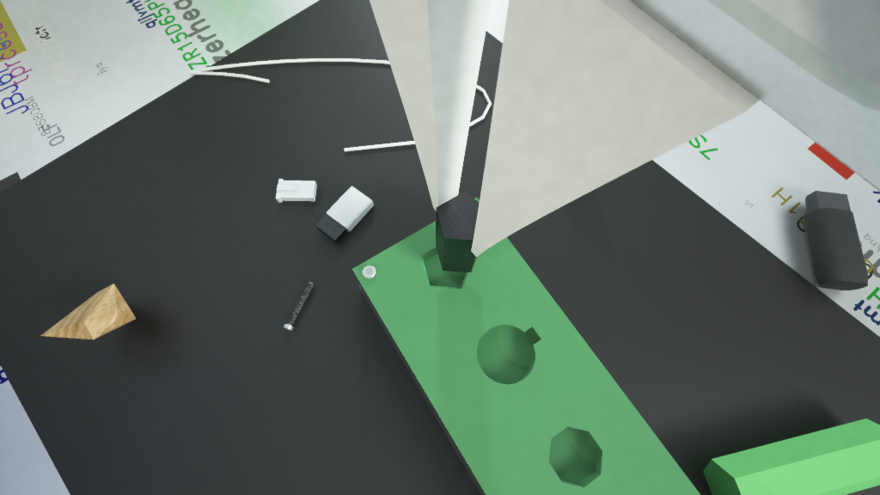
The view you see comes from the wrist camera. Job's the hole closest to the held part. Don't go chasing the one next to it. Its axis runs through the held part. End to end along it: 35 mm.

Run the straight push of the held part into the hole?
Not yet. Move the held part 4.2 mm left and 3.1 mm toward the camera. Then slide it straight in.

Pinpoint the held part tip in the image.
[457, 253]

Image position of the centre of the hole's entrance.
[446, 265]

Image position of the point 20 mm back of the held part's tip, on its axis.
[460, 234]

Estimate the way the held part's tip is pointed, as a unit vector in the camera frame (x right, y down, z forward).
[-0.01, 0.36, 0.93]

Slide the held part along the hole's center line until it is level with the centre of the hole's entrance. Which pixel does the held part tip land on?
[456, 260]

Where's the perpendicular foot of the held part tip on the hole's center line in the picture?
[447, 259]

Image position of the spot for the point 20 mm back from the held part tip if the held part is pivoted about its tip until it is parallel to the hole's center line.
[460, 234]

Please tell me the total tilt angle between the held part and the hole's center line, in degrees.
0
